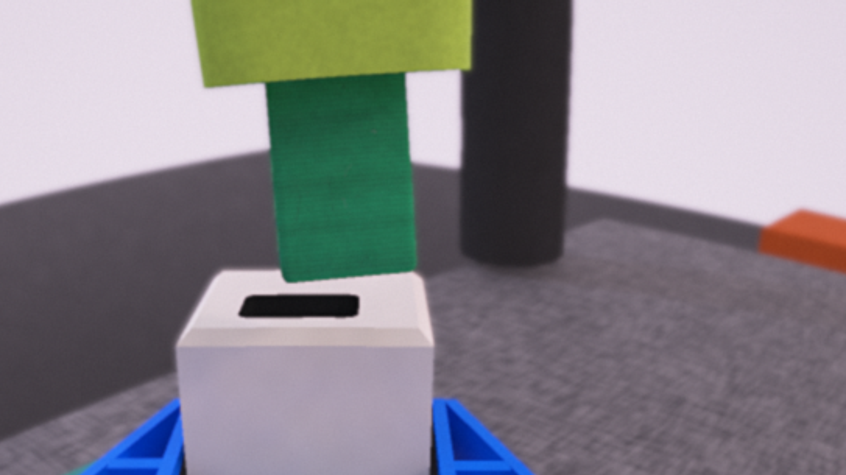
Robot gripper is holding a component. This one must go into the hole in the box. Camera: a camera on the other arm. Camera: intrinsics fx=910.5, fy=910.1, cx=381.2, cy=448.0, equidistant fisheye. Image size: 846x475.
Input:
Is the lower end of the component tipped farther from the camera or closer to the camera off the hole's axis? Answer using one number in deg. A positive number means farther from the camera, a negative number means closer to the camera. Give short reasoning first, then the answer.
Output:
If it were straight, the component would be seen about 74° from end-on
It's seen about 78° from end-on
Its rear end leans 78 - 74 = 4° farther from the camera, so its lower end points closer to the camera
So: -4

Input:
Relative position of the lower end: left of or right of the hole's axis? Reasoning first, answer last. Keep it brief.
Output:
Lower end at (346, 269), hole at (300, 305)
Gap along the axis ≈ 10.3 mm
Pushed straight in, it lands at (347, 355)
Its miss has a component of 46.0 px right
Scale that way ≈ 7.96 px/mm
Offset = 46.0 / 7.96 = 5.8 mm
So: right

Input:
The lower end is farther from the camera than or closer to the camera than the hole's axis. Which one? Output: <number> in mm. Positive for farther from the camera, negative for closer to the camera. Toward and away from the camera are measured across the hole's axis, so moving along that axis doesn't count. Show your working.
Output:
Lower end at (346, 269), hole at (300, 305)
Gap along the axis ≈ 10.3 mm
Pushed straight in, it lands at (347, 355)
Its miss has a component of 50.5 px closer to the camera
Scale that way ≈ 2.64 px/mm
Offset = 50.5 / 2.64 = 19.1 mm
So: -19.1

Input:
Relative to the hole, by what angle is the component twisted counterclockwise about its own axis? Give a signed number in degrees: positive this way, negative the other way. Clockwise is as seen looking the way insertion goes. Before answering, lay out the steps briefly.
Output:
Across its lower end, its midline runs from (284, 275) to (408, 264)
Matched to the hole, that would run from (284, 274) to (409, 266)
So it's rolled about 7° counterclockwise
So: 7

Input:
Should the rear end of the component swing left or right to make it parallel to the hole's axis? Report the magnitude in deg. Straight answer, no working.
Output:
right, 4 degrees

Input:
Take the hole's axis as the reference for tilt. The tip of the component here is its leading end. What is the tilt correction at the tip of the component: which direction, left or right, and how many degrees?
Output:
Left, 4°
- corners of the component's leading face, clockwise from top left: (283, 268), (402, 257), (415, 272), (285, 284)
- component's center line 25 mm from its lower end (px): (330, 46)
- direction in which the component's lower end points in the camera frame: [0.06, 0.92, 0.39]
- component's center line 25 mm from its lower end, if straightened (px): (346, 45)
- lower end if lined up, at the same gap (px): (298, 231)
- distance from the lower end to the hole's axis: 20.0 mm
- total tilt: 6 degrees
